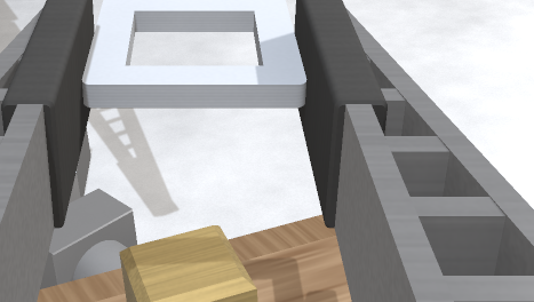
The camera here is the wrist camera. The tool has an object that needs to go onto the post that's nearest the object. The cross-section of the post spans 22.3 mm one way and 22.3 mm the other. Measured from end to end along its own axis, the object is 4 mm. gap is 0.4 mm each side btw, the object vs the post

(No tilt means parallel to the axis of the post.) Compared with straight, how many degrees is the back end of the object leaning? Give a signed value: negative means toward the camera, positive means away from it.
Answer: -4.0°
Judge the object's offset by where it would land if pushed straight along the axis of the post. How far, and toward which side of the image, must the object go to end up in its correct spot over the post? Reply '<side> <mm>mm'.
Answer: left 6.1mm
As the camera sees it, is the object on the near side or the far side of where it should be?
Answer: the far side
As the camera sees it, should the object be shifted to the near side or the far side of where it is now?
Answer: the near side
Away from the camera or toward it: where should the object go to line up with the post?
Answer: Toward it
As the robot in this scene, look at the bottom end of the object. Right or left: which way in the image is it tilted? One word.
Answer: left
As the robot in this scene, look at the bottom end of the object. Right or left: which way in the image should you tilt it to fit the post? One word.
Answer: right
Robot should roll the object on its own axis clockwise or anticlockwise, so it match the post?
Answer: anticlockwise
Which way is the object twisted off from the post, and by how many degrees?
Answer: Clockwise, 17.2°
